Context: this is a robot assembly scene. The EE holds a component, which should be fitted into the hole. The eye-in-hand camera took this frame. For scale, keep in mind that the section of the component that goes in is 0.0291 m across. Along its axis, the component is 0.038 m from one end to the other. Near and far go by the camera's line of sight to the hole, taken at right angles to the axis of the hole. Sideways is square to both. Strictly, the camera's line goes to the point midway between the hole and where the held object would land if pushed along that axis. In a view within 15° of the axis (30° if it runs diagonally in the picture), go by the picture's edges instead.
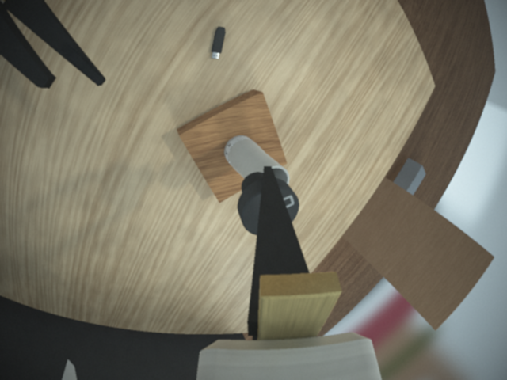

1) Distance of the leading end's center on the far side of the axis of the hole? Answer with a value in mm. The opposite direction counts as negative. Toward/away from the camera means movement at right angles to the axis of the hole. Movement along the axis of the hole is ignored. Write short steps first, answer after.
Leading end at x=255, y=185, hole at x=272, y=183
Gap along the axis ≈ 11.2 mm
Pushed straight in, it lands at x=250, y=179
Its miss has a component of 18.8 px nearer to the camera
Scale that way ≈ 0.92 px/mm
Offset = 18.8 / 0.92 = 20.4 mm
Final answer: -20.4
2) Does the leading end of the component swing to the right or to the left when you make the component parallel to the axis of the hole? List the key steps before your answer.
Leading end at x=255, y=185
10 mm back along its center line: x=259, y=192
If it were straight, that would be at x=261, y=191
The difference has a component of 1.5 px to the left
At about 1.33 px/mm, that's 1.5 / 1.33 = 1.1 mm
Its back end leans asin(1.1 / 10) = 6° that way, so its leading end points to the right
Final answer: Left
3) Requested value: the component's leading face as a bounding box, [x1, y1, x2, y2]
[241, 171, 270, 197]
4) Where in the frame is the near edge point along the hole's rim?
x=263, y=173
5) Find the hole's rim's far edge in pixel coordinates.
x=281, y=192
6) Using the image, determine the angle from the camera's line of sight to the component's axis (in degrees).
35°
